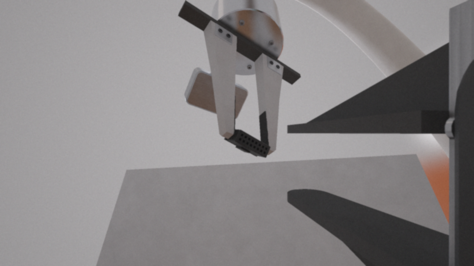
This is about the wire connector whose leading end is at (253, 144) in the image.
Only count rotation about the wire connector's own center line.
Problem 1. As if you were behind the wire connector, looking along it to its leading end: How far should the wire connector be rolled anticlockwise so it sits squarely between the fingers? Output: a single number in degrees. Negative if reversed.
-6
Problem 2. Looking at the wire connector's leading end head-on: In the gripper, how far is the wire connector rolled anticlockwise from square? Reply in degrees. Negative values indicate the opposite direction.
-6
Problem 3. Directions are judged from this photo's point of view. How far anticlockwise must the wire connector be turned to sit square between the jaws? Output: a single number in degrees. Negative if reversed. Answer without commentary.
6
